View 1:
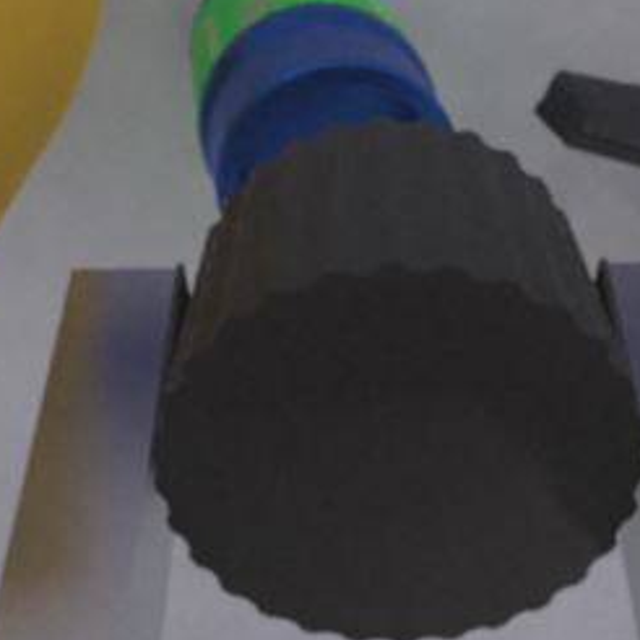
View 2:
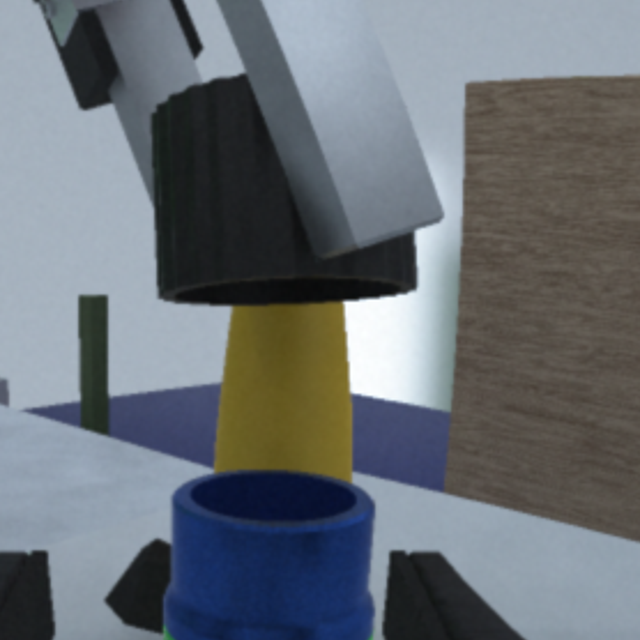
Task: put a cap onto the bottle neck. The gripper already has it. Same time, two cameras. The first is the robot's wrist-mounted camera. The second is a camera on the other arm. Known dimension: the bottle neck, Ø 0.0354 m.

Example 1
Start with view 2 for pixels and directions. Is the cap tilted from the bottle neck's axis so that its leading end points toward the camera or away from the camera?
toward
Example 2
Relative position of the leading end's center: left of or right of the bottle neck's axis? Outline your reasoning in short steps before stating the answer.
Leading end at [287, 292], bottle neck at [273, 494]
Gap along the axis ≈ 34.6 mm
Pushed straight on, it lands at [281, 494]
Its miss has a component of 7.6 px right
Scale that way ≈ 5.77 px/mm
Offset = 7.6 / 5.77 = 1.3 mm
So: right
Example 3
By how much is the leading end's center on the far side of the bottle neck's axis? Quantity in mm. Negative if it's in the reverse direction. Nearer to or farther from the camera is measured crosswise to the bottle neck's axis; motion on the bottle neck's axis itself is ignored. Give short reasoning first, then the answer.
View 2: leading end at [287, 292], bottle neck at [273, 494]
View 1: leading end at [388, 296], bottle neck at [340, 182]
Let g be the gap along the axis, d the offset away from view 2's camera, and s the offset to the right in view 2
s ≈ 1.3 mm
In view 2 it looks 33.3 mm out along the axis: 0.96 g + 0.29 d = 33.3
In view 1 it looks 13.9 mm out along the axis: 0.44 g - 0.61 d - 0.66 s = 13.9
Solving: g = 34.5 mm, d = 0.7 mm
So: 0.7
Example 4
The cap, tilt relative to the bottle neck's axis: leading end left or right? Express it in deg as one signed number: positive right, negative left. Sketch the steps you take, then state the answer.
Leading end at [287, 292]
20 mm back along its center line: [281, 176]
If it were straight, that would be at [290, 172]
The difference has a component of 8.4 px left
At about 6.11 px/mm, that's 8.4 / 6.11 = 1.4 mm
Its rear end leans asin(1.4 / 20) = 4° that way, so its leading end points right
So: 4
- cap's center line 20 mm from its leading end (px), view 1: [394, 403]
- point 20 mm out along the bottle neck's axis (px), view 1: [365, 247]
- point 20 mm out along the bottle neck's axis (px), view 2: [277, 379]
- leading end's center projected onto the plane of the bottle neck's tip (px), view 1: [340, 172]
